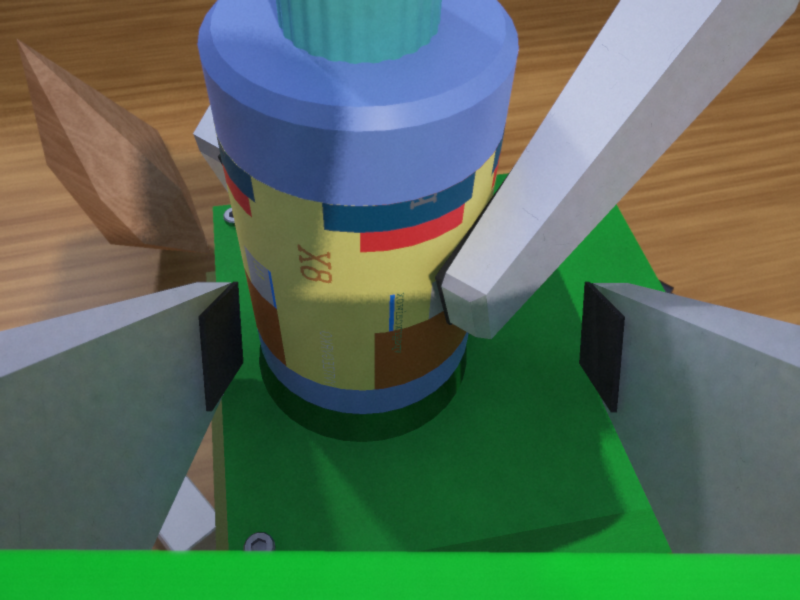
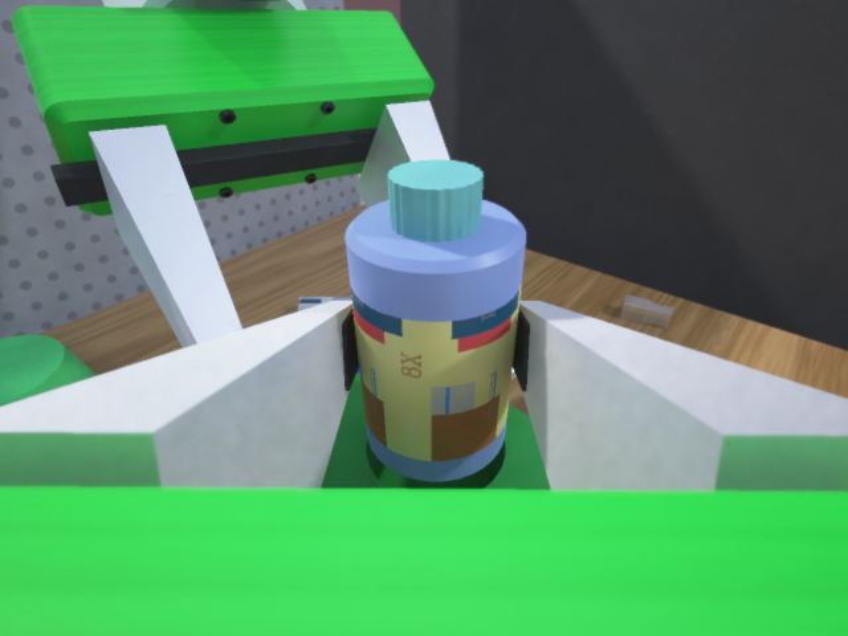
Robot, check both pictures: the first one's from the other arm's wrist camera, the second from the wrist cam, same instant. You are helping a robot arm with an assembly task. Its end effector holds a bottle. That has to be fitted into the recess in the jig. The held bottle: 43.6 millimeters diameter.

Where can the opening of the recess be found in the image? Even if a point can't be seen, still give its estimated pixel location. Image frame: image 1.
(363,348)

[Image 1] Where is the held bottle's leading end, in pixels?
(364,328)

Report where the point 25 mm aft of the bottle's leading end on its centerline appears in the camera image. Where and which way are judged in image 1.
(363,247)

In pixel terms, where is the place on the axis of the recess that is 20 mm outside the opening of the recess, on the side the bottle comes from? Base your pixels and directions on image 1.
(362,290)

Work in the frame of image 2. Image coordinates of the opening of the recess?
(435,442)

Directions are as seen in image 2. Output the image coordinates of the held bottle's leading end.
(435,428)

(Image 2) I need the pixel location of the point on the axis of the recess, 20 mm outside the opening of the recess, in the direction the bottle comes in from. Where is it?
(435,397)

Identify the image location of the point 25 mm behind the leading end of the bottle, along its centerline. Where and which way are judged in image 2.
(435,367)

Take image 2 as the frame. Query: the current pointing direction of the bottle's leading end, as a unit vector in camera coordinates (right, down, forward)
[0.01, 0.83, 0.55]

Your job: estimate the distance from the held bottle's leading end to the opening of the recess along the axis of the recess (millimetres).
7.0

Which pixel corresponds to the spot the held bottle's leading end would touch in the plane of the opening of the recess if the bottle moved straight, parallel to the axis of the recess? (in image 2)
(435,443)

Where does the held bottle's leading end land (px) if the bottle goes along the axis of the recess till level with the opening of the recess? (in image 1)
(364,347)

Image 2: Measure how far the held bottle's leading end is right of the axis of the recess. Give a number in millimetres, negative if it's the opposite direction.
0.0

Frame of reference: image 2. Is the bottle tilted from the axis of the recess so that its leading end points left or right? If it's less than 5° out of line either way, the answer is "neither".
neither

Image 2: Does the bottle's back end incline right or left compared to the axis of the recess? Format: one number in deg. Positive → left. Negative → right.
+0.1

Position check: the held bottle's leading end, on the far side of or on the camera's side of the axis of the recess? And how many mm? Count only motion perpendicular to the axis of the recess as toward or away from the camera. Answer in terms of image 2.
0.4 mm to the camera's side

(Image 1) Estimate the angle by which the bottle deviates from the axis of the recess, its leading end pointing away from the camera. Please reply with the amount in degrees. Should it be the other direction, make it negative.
0.0
